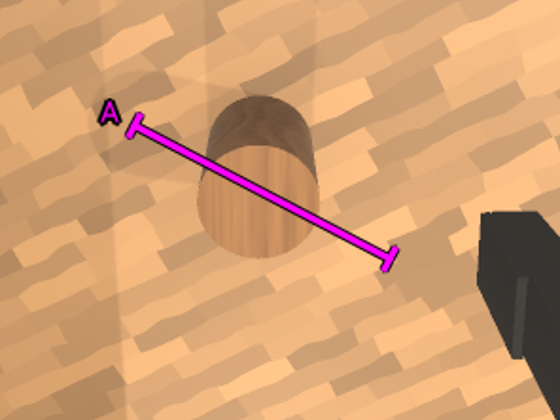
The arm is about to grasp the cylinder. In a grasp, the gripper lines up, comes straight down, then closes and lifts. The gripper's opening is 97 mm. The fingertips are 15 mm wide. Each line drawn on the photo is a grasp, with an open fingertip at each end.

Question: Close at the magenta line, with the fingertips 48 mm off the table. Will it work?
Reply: Yes
